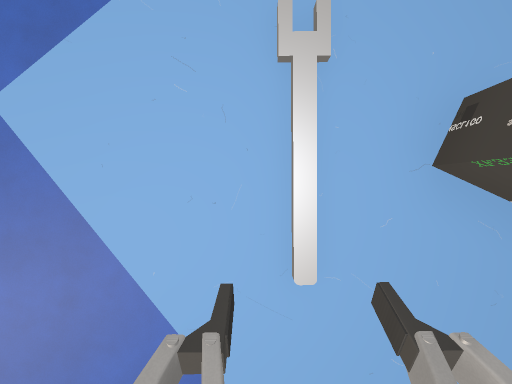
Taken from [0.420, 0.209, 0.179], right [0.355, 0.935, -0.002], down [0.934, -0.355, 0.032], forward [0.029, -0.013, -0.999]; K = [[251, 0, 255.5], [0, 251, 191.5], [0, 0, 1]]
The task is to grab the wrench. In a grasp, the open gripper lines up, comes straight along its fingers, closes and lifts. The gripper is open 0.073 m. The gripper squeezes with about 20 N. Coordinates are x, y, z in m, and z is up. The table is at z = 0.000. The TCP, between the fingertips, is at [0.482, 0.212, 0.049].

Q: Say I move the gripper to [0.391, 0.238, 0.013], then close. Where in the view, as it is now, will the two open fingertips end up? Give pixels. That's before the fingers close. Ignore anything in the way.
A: [225, 127] and [336, 126]

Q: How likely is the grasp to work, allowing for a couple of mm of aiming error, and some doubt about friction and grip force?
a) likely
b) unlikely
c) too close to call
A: c

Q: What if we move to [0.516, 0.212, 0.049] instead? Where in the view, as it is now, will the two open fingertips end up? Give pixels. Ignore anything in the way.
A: [257, 354] and [395, 353]

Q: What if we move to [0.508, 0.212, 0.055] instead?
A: [251, 347] and [397, 346]

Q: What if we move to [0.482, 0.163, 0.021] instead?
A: [164, 301] and [279, 301]

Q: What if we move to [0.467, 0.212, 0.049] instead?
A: [223, 266] and [363, 265]

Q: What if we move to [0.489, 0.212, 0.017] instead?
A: [242, 282] and [354, 282]

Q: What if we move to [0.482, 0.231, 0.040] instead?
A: [266, 274] and [397, 273]
